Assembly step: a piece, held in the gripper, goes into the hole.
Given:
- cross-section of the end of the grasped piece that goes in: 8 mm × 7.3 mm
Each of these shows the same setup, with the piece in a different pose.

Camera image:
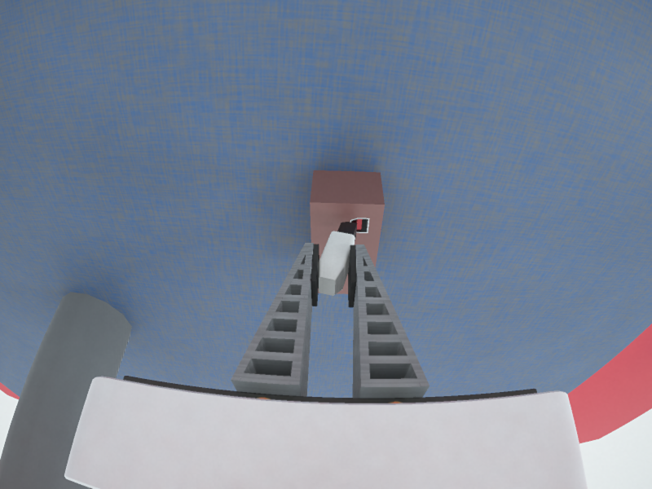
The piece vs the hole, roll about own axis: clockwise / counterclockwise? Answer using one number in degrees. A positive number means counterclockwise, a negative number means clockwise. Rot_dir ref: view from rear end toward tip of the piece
0

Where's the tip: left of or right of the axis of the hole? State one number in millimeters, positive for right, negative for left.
-5

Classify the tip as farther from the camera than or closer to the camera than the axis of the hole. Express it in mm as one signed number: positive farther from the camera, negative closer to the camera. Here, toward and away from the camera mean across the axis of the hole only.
-2
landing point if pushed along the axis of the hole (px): [348, 222]
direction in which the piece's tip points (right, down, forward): [0.27, -0.61, 0.74]
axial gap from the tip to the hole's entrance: 4 mm

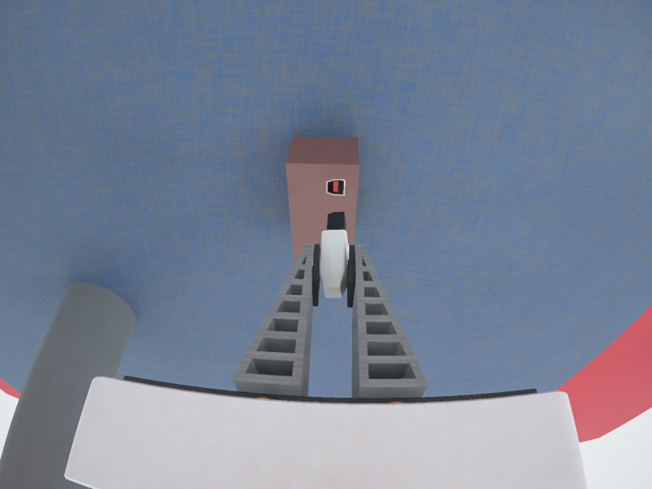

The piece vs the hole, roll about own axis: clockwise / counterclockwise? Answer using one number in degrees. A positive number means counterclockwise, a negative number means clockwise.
7

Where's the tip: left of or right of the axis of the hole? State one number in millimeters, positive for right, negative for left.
1

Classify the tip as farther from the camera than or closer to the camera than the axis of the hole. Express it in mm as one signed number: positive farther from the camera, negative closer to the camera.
4
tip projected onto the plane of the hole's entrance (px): [337, 194]
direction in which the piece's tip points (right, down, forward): [0.06, -0.81, 0.58]
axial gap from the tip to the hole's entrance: 16 mm

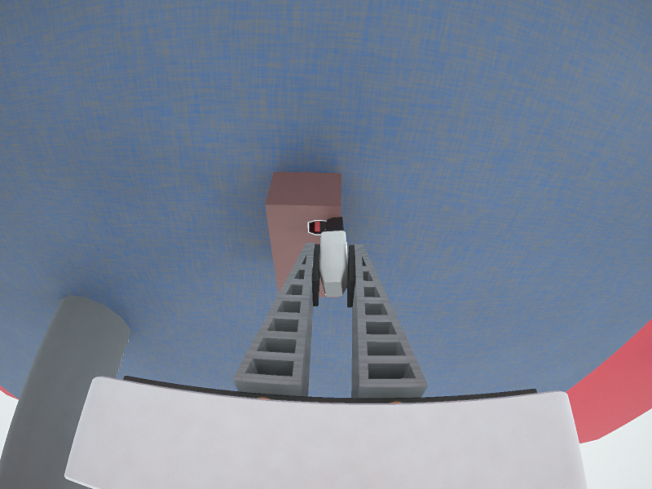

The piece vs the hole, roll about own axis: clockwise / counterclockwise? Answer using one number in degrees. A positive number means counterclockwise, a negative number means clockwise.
7

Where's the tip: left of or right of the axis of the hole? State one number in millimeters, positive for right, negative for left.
8

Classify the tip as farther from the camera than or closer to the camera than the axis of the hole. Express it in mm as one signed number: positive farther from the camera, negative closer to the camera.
-3
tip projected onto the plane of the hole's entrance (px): [335, 223]
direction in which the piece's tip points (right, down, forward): [0.04, -0.70, 0.71]
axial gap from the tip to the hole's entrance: 0 mm

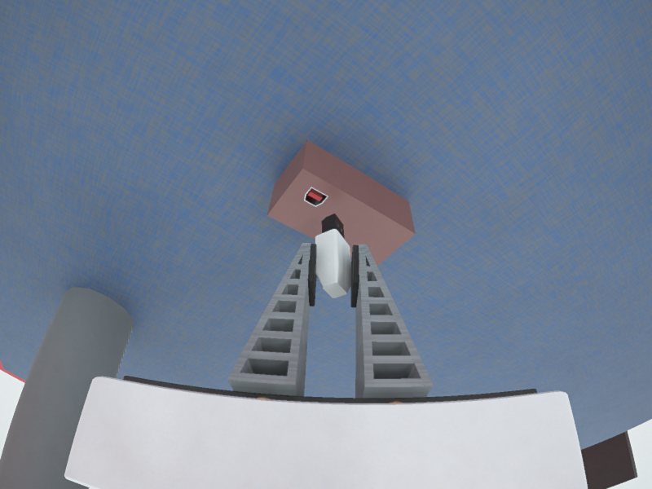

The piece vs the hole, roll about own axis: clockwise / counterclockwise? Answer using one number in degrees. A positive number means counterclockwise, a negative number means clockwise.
-27

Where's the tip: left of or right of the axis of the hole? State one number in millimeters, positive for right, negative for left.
8

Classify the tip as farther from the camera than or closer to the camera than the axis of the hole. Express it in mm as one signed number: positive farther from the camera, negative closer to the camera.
5
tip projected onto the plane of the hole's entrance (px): [332, 207]
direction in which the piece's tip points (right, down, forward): [-0.02, -0.74, 0.67]
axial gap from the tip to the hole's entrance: 10 mm

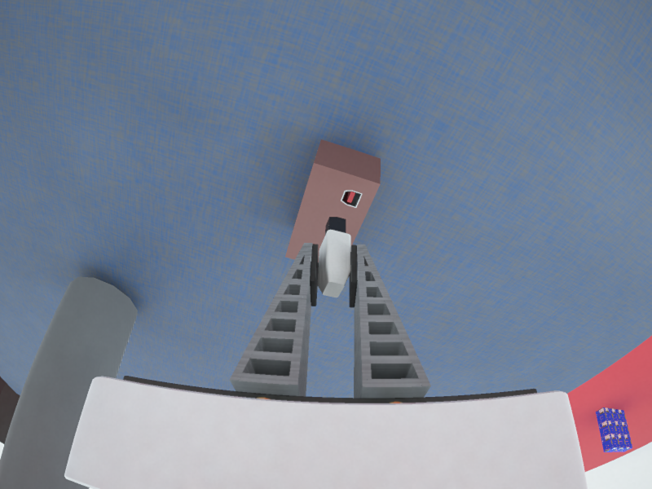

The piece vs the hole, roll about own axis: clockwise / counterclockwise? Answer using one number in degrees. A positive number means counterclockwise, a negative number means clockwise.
-1

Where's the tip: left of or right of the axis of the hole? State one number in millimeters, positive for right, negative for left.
-6

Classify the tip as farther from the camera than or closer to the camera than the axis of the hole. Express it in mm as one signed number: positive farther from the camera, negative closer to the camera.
0
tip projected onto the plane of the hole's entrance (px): [339, 196]
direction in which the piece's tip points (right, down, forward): [0.04, -0.72, 0.70]
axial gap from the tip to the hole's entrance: 21 mm

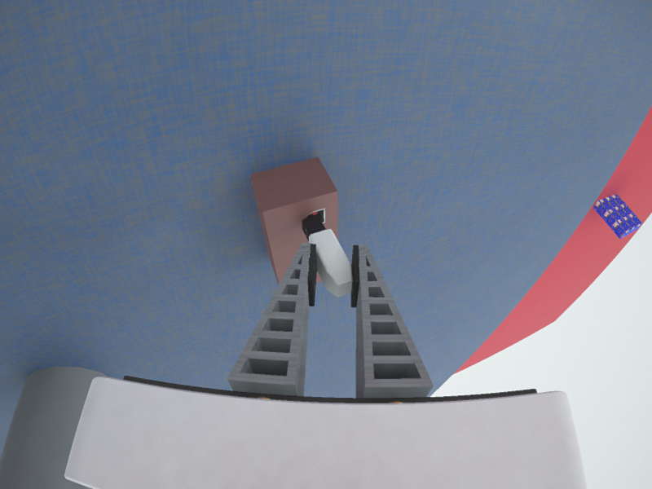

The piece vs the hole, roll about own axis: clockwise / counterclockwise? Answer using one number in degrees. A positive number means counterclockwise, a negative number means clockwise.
-2

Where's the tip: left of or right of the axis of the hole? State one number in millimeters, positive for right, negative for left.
-3

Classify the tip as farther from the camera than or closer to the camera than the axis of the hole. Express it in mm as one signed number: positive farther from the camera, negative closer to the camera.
-1
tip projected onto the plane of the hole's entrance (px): [308, 219]
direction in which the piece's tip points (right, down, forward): [-0.38, -0.72, 0.58]
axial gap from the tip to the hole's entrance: 1 mm

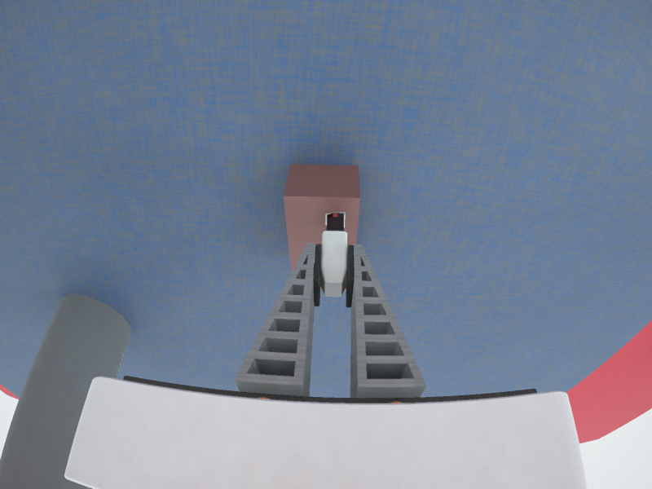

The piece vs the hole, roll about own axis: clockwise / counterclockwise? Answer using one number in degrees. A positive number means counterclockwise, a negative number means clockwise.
0

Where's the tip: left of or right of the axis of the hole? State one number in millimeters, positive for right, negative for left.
0

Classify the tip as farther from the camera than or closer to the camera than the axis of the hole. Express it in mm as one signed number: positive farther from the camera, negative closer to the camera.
0
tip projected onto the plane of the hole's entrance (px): [335, 219]
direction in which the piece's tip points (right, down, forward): [0.04, -0.72, 0.70]
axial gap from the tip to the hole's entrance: 2 mm

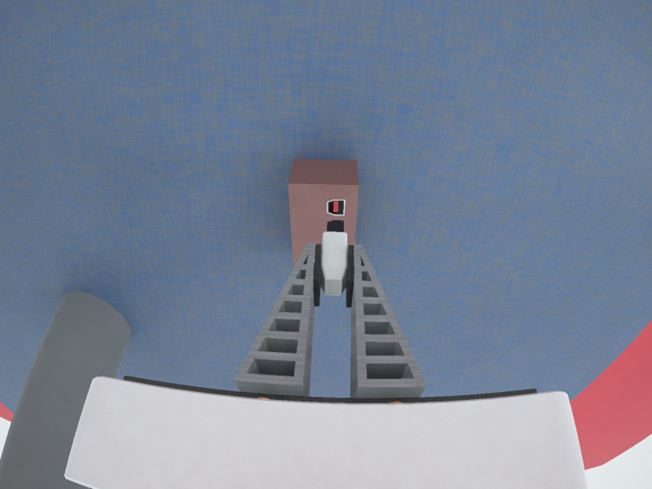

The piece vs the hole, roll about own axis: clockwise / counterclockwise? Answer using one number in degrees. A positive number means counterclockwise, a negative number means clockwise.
0

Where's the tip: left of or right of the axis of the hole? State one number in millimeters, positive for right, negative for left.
0

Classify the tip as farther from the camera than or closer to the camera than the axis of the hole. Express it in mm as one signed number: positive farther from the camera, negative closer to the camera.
0
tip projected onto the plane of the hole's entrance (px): [335, 207]
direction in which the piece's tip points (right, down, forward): [0.04, -0.65, 0.76]
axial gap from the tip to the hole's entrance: 15 mm
